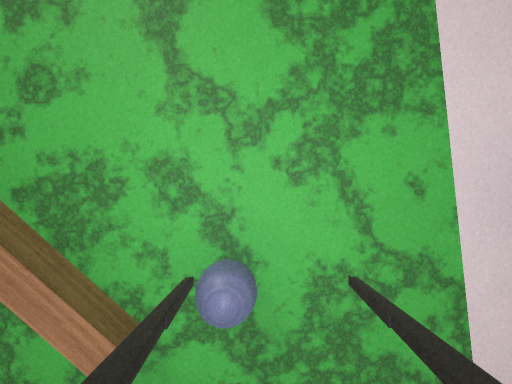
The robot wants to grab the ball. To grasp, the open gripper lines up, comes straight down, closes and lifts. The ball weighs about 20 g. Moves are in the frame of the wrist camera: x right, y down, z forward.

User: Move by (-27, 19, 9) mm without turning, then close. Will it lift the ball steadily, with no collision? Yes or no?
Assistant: Yes

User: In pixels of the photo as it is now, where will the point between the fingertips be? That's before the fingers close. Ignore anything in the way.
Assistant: (227, 303)

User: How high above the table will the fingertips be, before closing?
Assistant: 23 mm

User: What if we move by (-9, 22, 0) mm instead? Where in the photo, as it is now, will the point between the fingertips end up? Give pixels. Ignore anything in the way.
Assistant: (256, 317)

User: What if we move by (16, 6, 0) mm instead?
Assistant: (298, 290)
